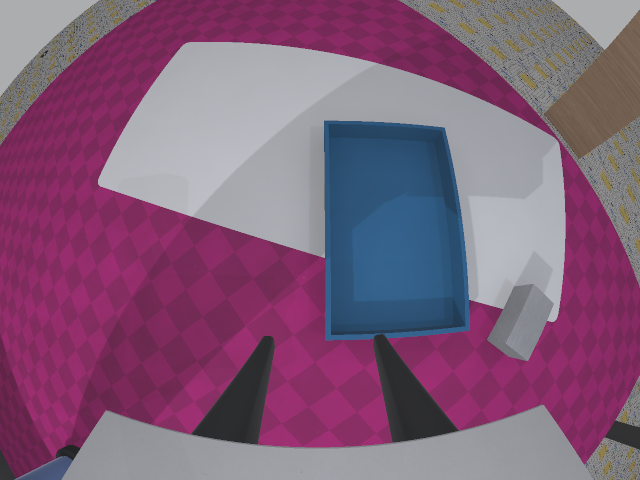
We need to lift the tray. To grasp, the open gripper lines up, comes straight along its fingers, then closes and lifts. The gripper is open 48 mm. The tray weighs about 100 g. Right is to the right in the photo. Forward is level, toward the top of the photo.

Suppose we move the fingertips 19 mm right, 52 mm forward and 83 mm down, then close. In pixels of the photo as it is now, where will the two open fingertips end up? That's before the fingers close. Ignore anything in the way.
(317, 262) and (377, 260)

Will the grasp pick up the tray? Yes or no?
Yes
